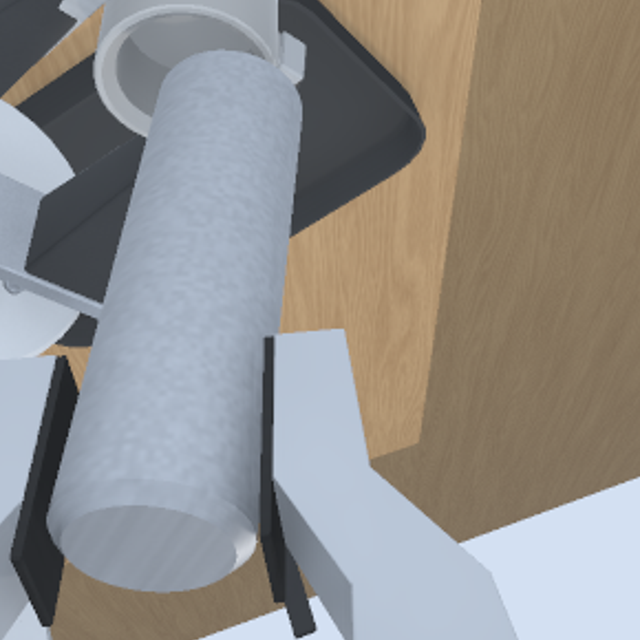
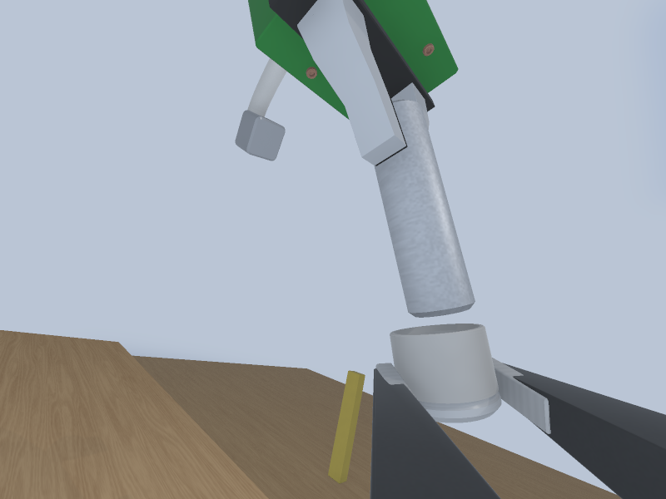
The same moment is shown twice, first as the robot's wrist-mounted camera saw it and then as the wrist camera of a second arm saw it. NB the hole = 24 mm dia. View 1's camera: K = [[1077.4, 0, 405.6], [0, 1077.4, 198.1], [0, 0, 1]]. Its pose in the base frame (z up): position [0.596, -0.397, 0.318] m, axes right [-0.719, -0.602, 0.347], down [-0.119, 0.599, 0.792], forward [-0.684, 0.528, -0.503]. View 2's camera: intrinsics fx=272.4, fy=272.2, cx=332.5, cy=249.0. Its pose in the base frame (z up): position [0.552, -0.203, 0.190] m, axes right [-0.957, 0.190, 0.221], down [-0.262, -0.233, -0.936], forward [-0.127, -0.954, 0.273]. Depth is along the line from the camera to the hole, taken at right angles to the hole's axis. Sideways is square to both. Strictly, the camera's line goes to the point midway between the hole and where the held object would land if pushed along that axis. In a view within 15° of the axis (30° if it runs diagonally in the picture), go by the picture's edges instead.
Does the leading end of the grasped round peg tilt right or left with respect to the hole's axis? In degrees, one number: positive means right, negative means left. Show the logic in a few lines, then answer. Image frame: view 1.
Leading end at (232, 100)
50 mm back along its center line: (188, 336)
If it were straight, that would be at (223, 341)
The difference has a component of 34.8 px left
At about 7.64 px/mm, that's 34.8 / 7.64 = 4.6 mm
Its tail end leans asin(4.6 / 50) = 5° that way, so its leading end points right
So: 5
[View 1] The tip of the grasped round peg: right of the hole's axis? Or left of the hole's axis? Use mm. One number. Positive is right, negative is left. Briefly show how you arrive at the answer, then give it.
Leading end at (232, 100), hole at (187, 81)
Gap along the axis ≈ 5.0 mm
Pushed straight in, it lands at (233, 81)
Its miss has a component of 45.5 px right
Scale that way ≈ 6.03 px/mm
Offset = 45.5 / 6.03 = 7.5 mm
So: 7.5
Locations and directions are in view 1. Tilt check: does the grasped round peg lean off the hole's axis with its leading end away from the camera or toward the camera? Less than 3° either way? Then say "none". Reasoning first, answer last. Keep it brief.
If it were straight, the grasped round peg would be seen about 40° from end-on
It's seen about 39° from end-on
Its tail end leans 40 - 39 = 1° toward the camera, so its leading end points away from the camera
So: none
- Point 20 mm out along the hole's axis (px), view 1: (180, 162)
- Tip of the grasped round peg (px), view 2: (441, 312)
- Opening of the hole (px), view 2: (434, 328)
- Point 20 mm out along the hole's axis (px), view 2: (424, 271)
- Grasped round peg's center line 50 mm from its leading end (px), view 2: (409, 185)
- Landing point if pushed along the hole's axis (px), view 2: (444, 326)
